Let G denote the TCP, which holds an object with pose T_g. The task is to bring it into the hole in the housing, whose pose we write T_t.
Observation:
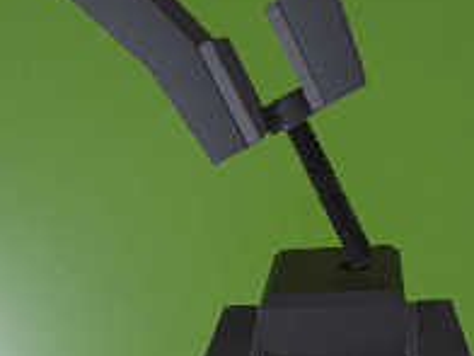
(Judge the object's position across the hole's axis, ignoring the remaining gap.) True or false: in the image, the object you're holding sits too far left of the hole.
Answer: False

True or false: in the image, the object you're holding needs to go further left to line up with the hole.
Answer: True

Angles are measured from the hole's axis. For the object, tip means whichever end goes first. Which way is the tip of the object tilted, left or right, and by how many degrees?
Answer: Right, 23 degrees

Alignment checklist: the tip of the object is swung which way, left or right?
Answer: right

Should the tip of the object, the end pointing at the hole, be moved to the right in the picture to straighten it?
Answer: No

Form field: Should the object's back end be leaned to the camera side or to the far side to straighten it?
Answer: The back end should be leaned 4° to the camera side.

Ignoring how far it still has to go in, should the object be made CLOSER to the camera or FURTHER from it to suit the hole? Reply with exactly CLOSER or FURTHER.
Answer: FURTHER
